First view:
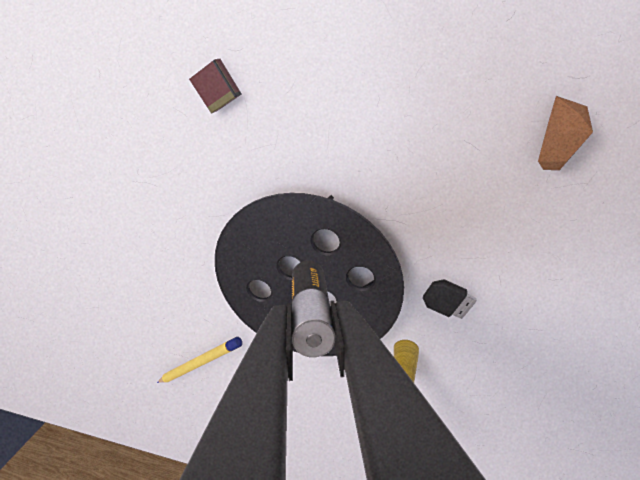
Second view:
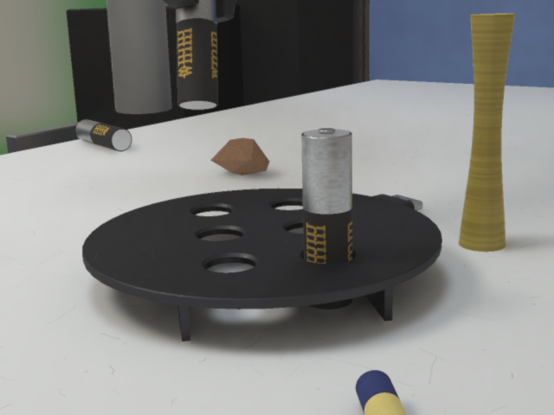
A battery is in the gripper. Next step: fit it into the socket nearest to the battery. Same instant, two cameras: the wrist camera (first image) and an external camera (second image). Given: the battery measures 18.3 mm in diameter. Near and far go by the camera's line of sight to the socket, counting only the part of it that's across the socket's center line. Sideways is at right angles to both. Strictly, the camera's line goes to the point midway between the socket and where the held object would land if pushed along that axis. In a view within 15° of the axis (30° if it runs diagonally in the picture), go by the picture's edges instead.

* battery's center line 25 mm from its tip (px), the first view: (309, 294)
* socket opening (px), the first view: (325, 242)
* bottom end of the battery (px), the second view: (197, 105)
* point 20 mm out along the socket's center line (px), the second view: (210, 167)
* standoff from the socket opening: 48 mm
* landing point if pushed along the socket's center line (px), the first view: (326, 235)
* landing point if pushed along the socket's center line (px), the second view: (203, 207)
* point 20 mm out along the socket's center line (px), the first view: (318, 257)
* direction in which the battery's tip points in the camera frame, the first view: [-0.07, -0.32, 0.95]
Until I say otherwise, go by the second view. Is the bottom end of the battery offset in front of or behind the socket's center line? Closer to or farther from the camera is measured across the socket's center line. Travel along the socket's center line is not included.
behind
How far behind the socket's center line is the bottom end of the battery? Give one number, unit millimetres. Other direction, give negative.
+4
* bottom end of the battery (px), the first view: (308, 274)
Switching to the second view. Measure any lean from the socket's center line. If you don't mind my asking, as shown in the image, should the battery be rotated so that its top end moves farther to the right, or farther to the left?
Its top end should move 2° farther to the left.
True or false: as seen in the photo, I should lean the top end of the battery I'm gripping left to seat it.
True
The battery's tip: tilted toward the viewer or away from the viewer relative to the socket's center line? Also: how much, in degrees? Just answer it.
21 degrees toward
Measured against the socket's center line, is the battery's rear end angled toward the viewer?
no
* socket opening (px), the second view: (212, 209)
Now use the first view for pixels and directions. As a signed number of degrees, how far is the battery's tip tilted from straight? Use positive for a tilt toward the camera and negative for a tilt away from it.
-17°
